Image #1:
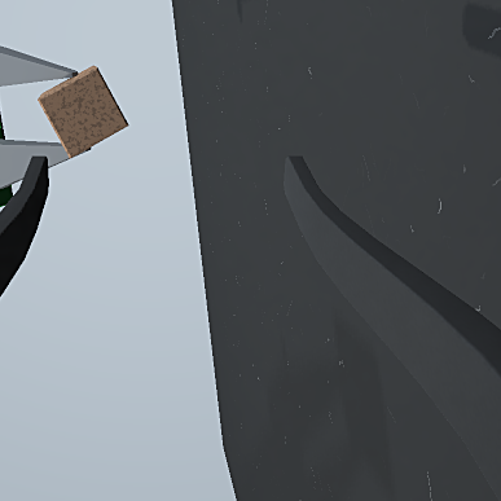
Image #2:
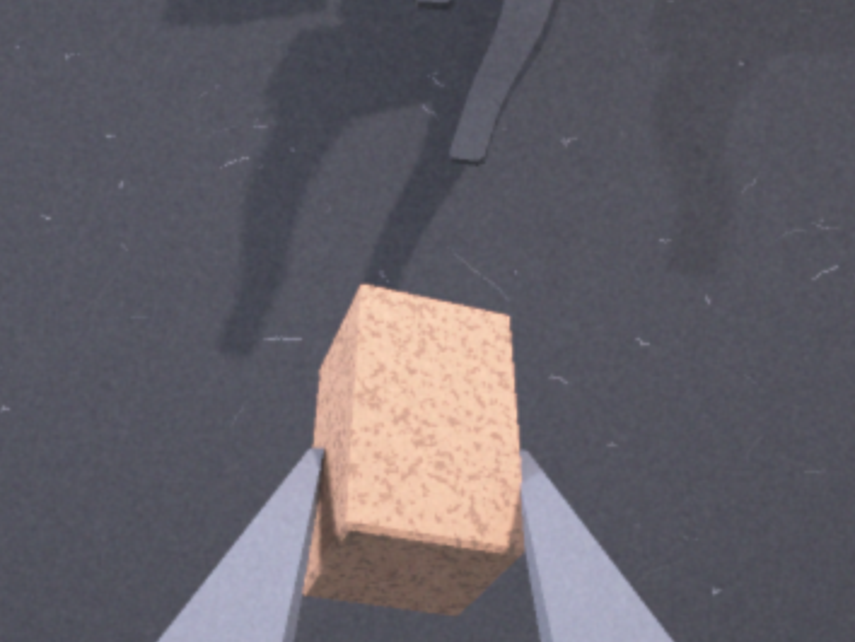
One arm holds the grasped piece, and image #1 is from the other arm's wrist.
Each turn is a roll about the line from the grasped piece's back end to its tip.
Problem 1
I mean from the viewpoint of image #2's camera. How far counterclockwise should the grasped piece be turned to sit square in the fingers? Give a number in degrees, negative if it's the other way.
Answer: 18

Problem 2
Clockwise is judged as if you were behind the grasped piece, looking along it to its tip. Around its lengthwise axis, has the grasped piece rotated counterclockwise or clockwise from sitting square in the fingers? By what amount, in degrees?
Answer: Clockwise, 18°
